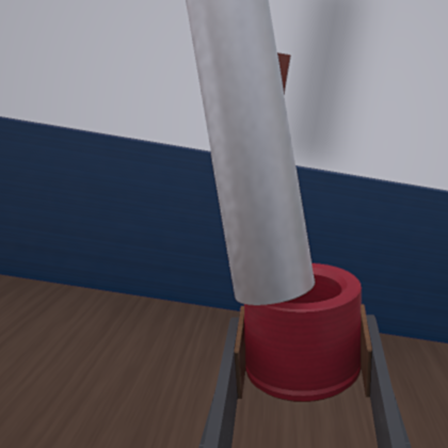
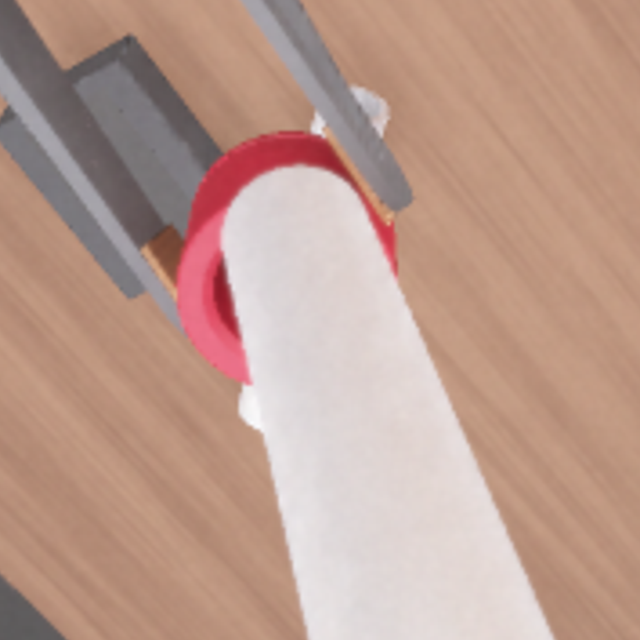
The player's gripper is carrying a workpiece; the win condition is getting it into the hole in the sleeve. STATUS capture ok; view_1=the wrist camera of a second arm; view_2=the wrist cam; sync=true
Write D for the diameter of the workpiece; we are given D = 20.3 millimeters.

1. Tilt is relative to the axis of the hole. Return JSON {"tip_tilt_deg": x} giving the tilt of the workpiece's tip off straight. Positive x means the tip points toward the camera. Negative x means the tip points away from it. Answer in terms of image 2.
{"tip_tilt_deg": -3}
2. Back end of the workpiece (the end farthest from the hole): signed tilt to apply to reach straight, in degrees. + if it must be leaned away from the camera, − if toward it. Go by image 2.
3°
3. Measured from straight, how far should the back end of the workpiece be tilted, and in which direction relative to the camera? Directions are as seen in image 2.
3°, away from the camera
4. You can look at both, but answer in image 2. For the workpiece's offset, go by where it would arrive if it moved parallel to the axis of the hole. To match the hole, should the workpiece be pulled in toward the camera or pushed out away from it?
Pushed out
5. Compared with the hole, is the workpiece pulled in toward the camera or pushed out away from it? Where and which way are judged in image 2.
Pulled in
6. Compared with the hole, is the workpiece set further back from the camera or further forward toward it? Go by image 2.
Further forward
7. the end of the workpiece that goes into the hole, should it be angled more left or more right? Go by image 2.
right
